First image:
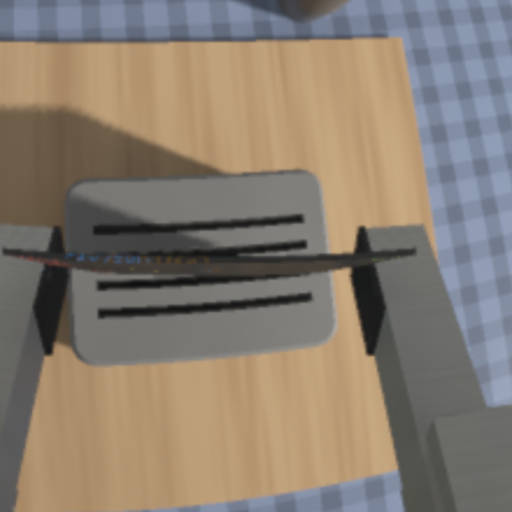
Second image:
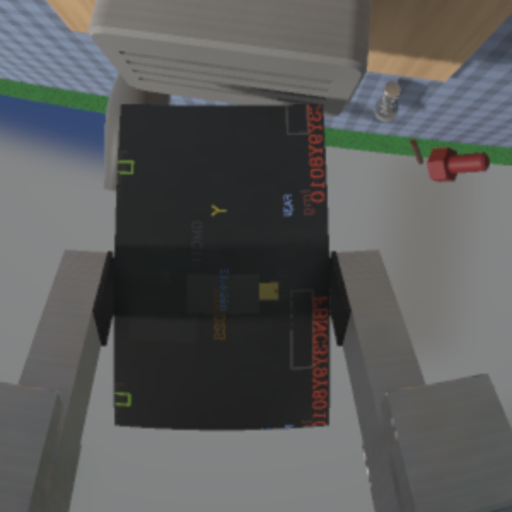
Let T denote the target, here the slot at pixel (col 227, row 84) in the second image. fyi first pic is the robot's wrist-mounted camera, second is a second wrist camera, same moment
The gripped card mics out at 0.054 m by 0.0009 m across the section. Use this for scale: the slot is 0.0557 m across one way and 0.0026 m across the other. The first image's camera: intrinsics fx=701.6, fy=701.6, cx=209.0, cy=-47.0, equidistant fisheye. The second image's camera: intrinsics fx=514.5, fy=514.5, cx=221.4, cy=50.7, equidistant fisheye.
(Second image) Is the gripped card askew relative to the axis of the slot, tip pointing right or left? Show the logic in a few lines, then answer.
Tip at (221, 105)
50 mm back along its center line: (221, 297)
If it were straight, that would be at (186, 294)
The difference has a component of 34.9 px right
At about 4.04 px/mm, that's 34.9 / 4.04 = 8.6 mm
Its back end leans asin(8.6 / 50) = 10° that way, so its tip points left
=> left
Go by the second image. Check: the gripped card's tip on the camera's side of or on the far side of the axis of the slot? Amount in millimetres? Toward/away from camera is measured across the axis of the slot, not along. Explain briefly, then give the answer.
Tip at (221, 105), slot at (227, 84)
Gap along the axis ≈ 7.6 mm
Pushed straight in, it lands at (226, 78)
Its miss has a component of 6.3 px towards the camera
Scale that way ≈ 1.08 px/mm
Offset = 6.3 / 1.08 = 5.8 mm
=> camera's side, 5.8 mm
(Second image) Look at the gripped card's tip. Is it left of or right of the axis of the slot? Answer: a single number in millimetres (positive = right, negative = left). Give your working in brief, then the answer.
Tip at (221, 105), slot at (227, 84)
Gap along the axis ≈ 7.6 mm
Pushed straight in, it lands at (226, 78)
Its miss has a component of 1.5 px left
Scale that way ≈ 3.65 px/mm
Offset = 1.5 / 3.65 = 0.4 mm
=> -0.4
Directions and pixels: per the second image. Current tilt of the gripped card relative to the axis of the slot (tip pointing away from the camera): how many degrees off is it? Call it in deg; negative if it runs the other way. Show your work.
If it were straight, the gripped card would be seen about 76° from end-on
It's seen about 75° from end-on
Its back end leans 76 - 75 = 1° towards the camera, so its tip points away from the camera
=> 1
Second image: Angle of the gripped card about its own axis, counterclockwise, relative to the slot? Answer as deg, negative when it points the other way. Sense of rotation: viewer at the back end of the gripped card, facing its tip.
-5
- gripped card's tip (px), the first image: (209, 274)
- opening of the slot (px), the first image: (203, 253)
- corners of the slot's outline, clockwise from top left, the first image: (94, 252), (306, 239), (307, 248), (94, 262)
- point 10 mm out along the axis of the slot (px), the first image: (210, 250)
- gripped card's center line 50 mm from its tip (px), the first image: (209, 268)
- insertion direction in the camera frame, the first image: [-0.17, 0.46, 0.87]
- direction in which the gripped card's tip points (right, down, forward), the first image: [0.00, 0.46, 0.89]
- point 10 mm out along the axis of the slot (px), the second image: (220, 118)
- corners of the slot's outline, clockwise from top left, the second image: (131, 69), (326, 97), (325, 99), (133, 72)
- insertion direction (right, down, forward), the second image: [0.17, -0.92, 0.35]
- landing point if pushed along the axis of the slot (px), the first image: (204, 275)
